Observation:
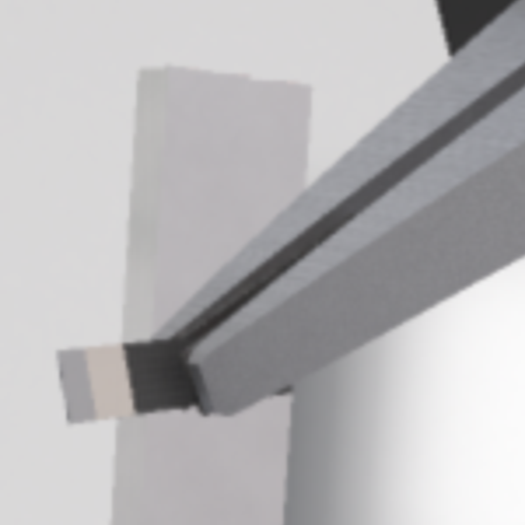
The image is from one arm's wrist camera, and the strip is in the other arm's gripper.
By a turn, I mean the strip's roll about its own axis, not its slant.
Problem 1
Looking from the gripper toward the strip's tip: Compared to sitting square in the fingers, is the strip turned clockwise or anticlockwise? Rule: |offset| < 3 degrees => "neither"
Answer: Clockwise
